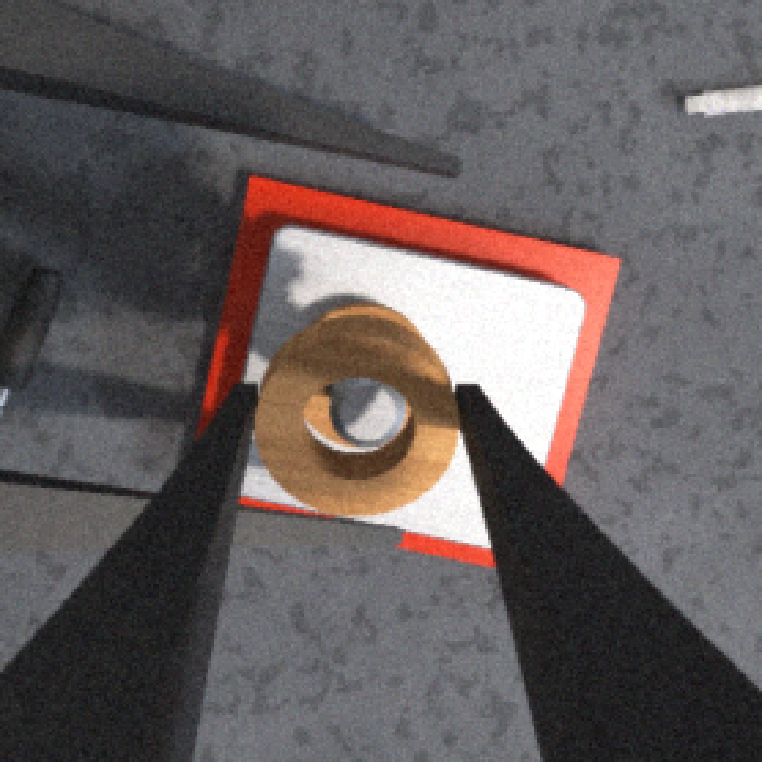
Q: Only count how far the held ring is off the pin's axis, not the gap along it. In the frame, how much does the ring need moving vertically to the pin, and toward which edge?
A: 7 mm, toward the bottom edge

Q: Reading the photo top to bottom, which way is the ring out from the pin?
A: Toward the top

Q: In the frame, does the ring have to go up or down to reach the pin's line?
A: It has to go down in the frame.

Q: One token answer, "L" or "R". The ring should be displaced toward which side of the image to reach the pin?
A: R

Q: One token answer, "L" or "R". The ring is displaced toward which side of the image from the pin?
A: L

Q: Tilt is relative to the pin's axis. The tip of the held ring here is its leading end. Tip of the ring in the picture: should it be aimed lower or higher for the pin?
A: lower

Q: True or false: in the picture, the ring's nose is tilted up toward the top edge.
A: True
